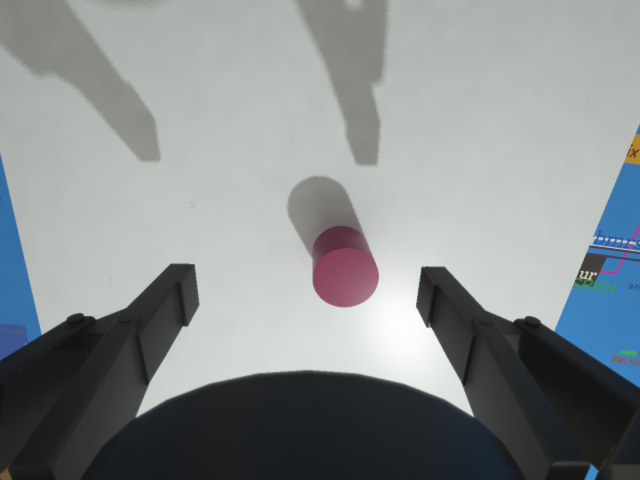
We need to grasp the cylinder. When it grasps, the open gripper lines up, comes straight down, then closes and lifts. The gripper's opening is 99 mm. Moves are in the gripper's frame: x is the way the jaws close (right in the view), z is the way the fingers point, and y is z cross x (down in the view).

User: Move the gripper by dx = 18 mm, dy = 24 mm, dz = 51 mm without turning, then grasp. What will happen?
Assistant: It's held firmly, and lifts cleanly.

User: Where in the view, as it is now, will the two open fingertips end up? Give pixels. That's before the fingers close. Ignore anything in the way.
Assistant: [256, 278] and [417, 280]

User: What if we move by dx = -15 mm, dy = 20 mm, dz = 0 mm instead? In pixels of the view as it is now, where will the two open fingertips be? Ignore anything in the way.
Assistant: [168, 322] and [380, 323]

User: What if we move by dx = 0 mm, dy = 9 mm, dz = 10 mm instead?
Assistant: [205, 290] and [410, 292]

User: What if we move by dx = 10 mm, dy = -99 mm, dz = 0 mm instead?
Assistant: [195, 28] and [481, 37]

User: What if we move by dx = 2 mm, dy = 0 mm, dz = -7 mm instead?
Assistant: [198, 292] and [427, 294]

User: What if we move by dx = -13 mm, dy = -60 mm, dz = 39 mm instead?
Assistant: [181, 136] and [385, 140]

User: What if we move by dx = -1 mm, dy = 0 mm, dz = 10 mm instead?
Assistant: [201, 274] and [410, 276]

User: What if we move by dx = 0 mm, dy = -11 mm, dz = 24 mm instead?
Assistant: [209, 242] and [407, 245]
